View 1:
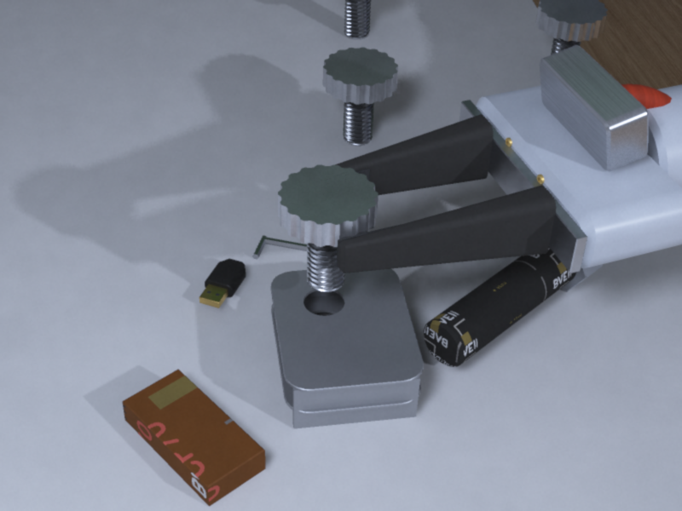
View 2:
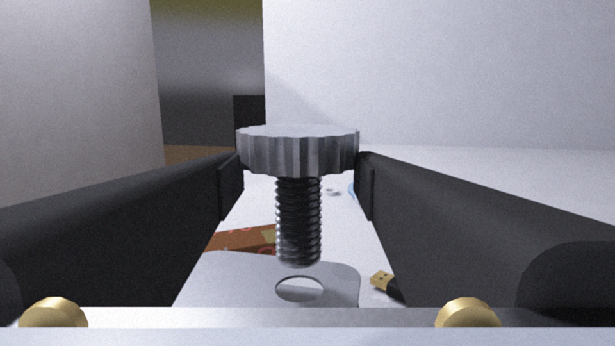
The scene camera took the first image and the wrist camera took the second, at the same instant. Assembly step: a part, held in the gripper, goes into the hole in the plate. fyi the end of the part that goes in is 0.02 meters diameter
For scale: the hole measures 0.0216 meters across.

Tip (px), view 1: (325, 280)
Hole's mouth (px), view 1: (324, 301)
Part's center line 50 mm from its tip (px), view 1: (327, 202)
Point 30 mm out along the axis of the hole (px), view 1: (325, 257)
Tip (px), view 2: (298, 258)
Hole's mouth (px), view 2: (299, 287)
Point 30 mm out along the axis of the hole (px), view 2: (298, 224)
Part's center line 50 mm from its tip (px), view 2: (298, 143)
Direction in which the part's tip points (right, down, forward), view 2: [0.00, 0.97, 0.23]
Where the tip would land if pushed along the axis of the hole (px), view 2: (299, 288)
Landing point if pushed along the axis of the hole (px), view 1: (325, 301)

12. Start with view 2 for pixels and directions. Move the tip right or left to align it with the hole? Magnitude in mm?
0 mm
